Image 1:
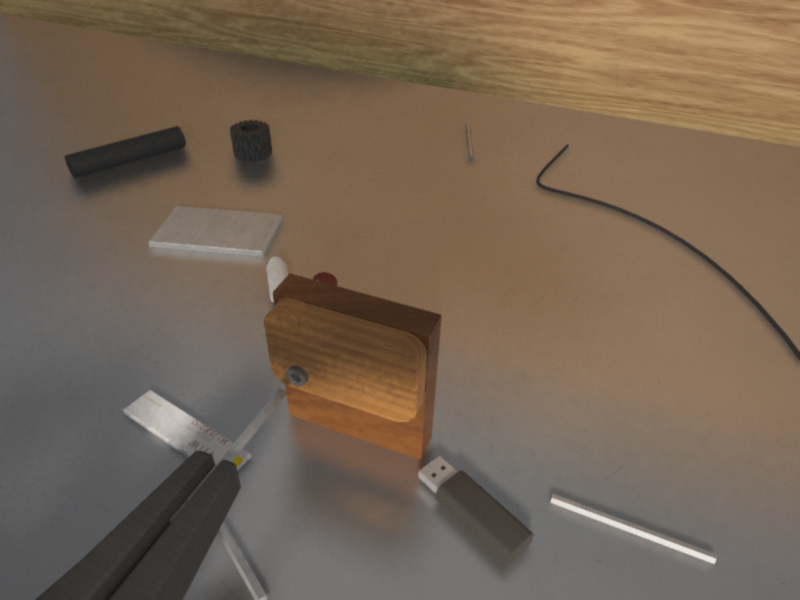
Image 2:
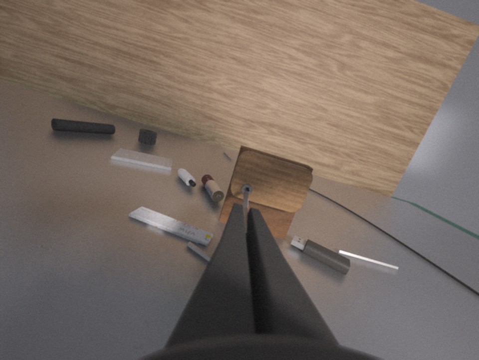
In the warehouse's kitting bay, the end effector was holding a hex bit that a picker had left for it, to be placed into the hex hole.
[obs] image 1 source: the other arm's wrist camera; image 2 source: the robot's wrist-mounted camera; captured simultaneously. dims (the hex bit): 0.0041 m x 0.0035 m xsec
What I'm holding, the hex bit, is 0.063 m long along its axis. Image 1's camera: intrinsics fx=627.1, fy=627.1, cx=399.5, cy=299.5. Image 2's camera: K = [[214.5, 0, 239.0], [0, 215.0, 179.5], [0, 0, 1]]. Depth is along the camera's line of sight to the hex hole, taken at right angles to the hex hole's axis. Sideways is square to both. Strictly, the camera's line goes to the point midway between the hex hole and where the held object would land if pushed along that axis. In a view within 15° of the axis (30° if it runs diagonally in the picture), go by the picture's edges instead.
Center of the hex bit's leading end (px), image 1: (282, 392)
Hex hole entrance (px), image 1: (295, 378)
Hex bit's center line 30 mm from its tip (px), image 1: (235, 449)
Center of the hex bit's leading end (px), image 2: (246, 193)
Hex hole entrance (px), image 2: (246, 189)
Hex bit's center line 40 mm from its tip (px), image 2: (244, 215)
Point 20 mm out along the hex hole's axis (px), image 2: (247, 199)
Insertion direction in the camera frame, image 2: [0.00, -0.29, 0.96]
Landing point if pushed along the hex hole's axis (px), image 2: (245, 189)
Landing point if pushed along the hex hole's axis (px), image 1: (293, 377)
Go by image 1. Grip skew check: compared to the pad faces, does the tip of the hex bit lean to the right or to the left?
Right
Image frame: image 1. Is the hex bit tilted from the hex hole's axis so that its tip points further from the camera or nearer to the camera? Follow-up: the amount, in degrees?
Nearer, 1.6°
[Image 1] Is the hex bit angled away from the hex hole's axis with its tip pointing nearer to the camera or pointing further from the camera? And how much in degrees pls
Nearer, 1.6°
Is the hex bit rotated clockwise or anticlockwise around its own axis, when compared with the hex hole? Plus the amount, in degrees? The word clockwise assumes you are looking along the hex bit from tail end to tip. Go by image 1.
Unclear from this view: somewhere between 11.0° clockwise and 28.0° anticlockwise. A closer look or another angle would help.
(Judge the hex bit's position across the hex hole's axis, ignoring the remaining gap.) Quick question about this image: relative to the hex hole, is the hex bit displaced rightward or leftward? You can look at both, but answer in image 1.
It's displaced leftward.
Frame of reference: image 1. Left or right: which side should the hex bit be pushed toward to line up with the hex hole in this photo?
right
